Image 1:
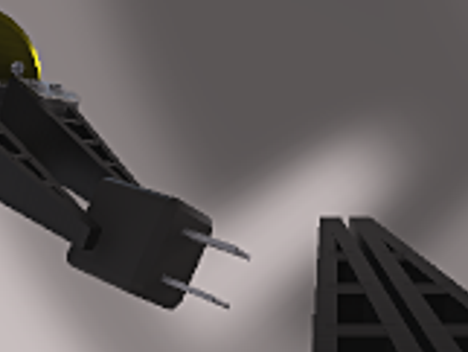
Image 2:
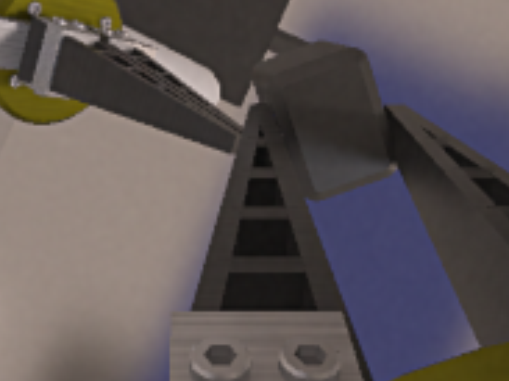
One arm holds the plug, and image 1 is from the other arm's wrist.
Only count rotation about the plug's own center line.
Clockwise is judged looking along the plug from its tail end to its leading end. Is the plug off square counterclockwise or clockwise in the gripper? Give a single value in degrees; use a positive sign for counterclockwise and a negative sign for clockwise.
+19.7
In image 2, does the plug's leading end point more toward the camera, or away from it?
Away
